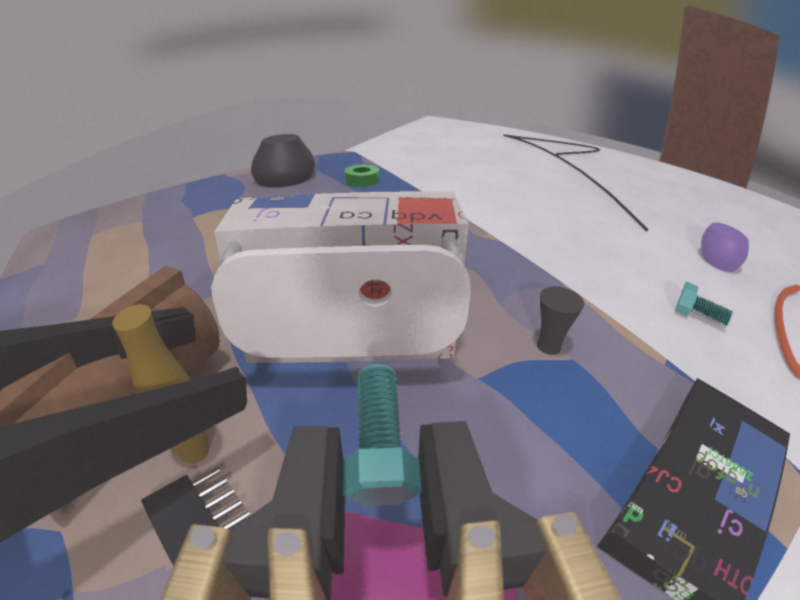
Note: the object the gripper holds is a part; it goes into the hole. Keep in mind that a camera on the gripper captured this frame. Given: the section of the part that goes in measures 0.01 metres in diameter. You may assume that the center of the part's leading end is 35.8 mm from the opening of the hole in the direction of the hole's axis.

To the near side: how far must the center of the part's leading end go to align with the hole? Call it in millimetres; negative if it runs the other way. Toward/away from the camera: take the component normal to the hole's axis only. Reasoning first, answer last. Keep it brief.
Tip at (376, 374), hole at (375, 293)
Gap along the axis ≈ 35.8 mm
Pushed straight in, it lands at (374, 294)
Its miss has a component of 1.6 px to the far side
Scale that way ≈ 2.58 px/mm
Offset = 1.6 / 2.58 = 0.6 mm
Answer: 0.6
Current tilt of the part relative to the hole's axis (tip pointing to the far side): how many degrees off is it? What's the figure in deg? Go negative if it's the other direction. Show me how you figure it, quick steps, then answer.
If it were straight, the part would be seen about 45° from end-on
It's seen about 57° from end-on
Its tail end leans 57 - 45 = 12° to the far side, so its tip points to the near side
Answer: -12
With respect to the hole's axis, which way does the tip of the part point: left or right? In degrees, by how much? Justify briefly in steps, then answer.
Tip at (376, 374)
30 mm back along its center line: (381, 486)
If it were straight, that would be at (380, 474)
The difference has a component of 0.9 px right
At about 4.68 px/mm, that's 0.9 / 4.68 = 0.2 mm
Its tail end leans asin(0.2 / 30) = 0° that way
Answer: 0°
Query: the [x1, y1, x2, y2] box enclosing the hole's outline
[359, 279, 391, 306]
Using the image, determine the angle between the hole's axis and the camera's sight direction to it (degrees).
34
